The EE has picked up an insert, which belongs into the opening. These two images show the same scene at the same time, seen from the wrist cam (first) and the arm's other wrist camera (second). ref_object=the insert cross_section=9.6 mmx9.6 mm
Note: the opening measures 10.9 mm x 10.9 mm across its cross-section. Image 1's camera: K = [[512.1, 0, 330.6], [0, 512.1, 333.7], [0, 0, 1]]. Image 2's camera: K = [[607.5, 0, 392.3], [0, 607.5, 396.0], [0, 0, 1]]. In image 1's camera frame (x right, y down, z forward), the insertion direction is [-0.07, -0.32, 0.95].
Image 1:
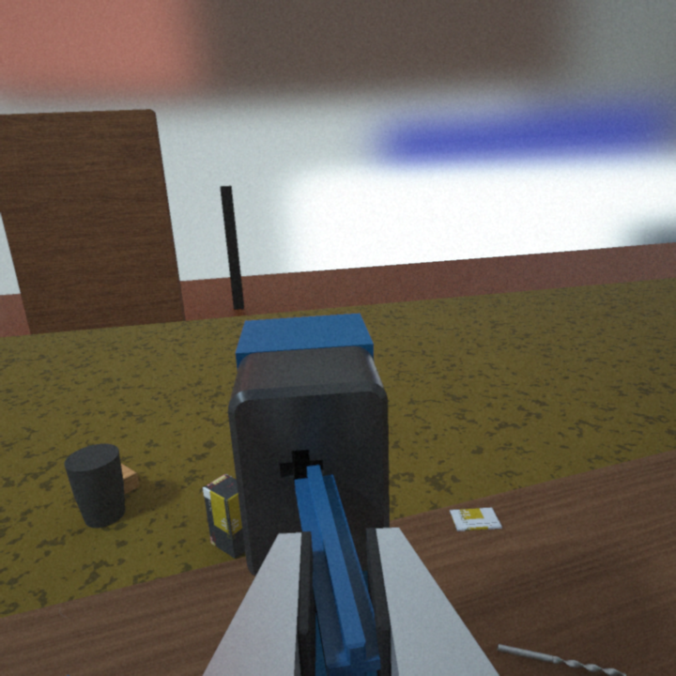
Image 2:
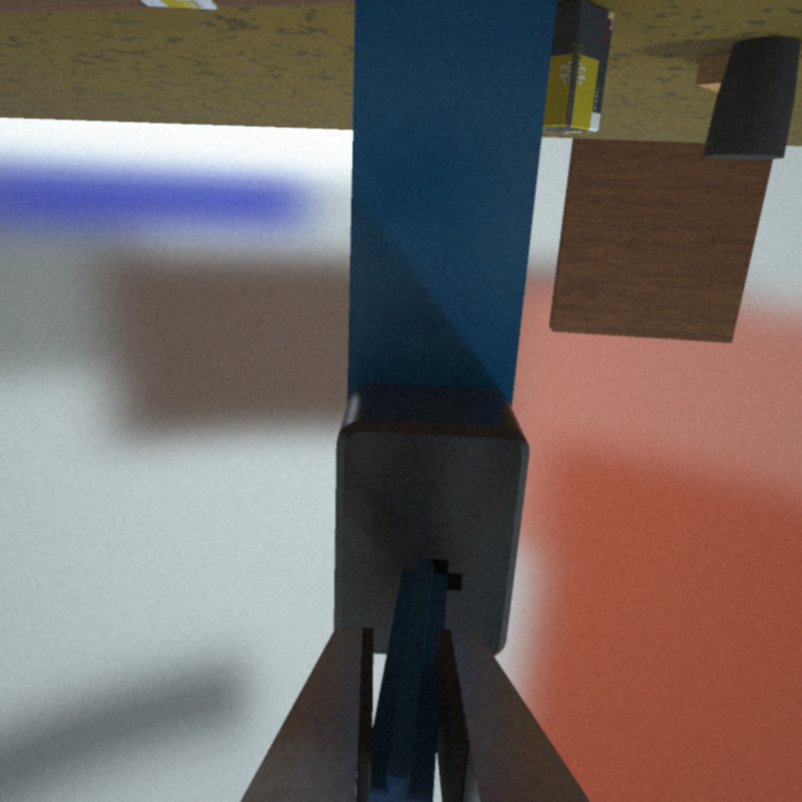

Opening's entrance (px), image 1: (301, 468)
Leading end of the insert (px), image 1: (314, 481)
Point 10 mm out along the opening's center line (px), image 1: (302, 493)
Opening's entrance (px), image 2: (437, 581)
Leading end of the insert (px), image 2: (424, 577)
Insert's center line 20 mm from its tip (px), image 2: (416, 642)
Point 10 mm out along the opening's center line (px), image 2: (439, 611)
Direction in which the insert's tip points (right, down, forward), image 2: [0.12, -0.31, 0.94]
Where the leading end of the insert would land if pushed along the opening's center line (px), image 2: (424, 570)
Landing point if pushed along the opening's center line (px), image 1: (313, 476)
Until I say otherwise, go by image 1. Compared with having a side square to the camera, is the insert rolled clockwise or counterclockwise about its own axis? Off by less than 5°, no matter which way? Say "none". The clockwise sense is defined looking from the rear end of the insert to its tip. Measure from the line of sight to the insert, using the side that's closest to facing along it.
Clockwise
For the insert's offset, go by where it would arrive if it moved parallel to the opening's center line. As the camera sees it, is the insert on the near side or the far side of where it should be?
the far side
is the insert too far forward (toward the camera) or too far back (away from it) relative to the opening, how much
too far back, 2.3 mm
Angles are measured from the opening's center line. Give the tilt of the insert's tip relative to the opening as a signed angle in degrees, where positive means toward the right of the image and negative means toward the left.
-6°
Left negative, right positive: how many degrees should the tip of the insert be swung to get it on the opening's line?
6°
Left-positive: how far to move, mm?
2.9 mm
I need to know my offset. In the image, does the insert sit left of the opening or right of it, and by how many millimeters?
Right of it, 2.9 mm
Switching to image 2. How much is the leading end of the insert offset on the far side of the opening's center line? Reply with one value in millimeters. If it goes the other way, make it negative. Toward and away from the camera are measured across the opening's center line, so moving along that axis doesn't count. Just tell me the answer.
-2.7
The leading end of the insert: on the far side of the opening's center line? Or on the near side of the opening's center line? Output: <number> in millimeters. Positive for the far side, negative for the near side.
-2.7
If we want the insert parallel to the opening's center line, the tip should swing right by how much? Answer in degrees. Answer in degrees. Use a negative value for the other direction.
-5
